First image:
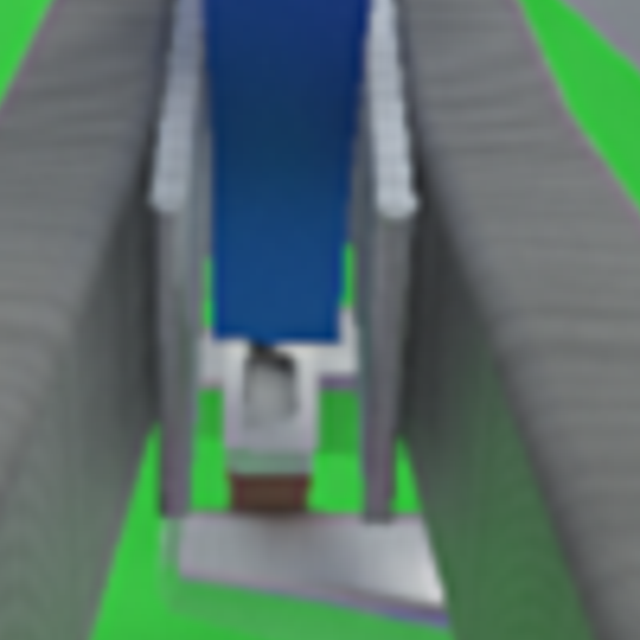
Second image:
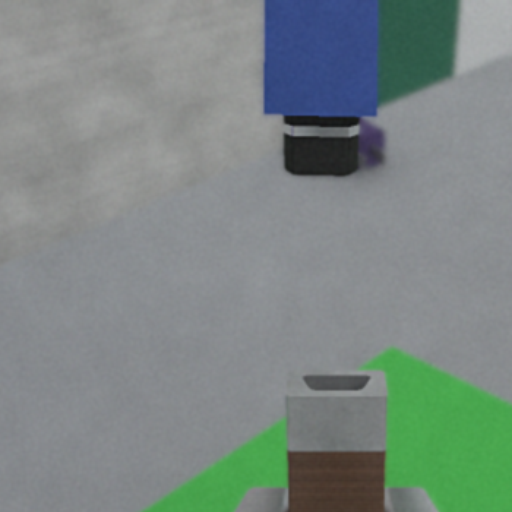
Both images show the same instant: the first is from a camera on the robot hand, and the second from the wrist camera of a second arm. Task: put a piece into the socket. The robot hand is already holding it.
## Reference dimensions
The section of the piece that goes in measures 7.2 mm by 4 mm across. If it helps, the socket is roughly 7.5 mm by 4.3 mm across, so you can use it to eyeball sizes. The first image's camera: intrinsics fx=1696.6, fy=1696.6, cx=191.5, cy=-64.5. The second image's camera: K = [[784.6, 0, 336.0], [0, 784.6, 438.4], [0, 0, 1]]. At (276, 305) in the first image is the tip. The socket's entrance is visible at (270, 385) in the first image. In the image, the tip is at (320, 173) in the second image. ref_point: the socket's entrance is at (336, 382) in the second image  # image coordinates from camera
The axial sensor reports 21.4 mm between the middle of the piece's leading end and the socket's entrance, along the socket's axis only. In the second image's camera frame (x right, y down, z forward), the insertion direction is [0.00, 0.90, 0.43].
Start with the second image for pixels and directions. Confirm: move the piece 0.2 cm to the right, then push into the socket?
Yes. It's already straight, so go ahead.
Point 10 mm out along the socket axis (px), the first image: (270, 341)
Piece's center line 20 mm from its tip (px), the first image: (280, 177)
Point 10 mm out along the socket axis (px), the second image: (336, 290)
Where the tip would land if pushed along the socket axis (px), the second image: (322, 384)
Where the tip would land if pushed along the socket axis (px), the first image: (275, 403)
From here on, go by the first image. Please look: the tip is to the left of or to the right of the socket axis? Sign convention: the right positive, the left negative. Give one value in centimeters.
0.0
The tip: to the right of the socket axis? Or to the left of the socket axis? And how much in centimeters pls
0.0 cm
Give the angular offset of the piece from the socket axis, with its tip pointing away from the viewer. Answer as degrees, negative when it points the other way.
-1
